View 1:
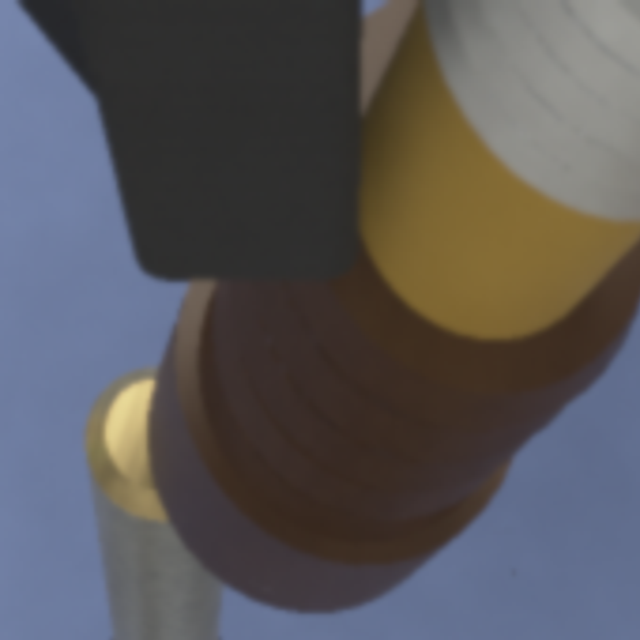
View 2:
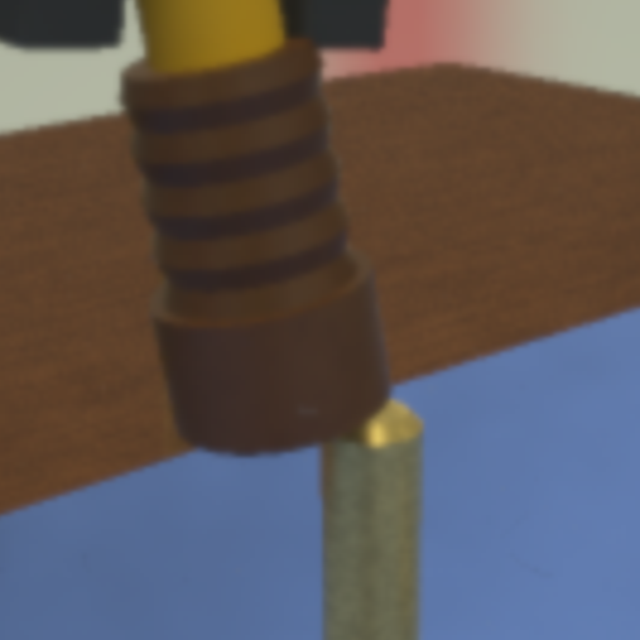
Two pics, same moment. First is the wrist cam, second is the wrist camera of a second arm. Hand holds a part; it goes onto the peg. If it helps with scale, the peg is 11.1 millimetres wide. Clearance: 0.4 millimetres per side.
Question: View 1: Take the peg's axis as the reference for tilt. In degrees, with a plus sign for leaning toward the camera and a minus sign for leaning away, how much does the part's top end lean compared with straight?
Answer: +3°
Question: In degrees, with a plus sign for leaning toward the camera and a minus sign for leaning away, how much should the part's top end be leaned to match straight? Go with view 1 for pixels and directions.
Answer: -3°
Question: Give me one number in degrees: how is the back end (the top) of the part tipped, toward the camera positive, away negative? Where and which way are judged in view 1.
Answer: +3°
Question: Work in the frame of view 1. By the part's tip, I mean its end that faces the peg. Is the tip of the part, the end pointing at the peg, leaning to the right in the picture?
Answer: No
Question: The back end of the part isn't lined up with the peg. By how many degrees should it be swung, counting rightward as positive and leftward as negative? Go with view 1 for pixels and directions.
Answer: -9°
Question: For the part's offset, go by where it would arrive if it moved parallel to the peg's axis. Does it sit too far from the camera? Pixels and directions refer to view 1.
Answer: No.
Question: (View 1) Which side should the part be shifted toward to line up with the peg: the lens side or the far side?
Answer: the far side
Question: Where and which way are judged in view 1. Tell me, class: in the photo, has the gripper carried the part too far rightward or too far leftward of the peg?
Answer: It has carried it too far rightward.
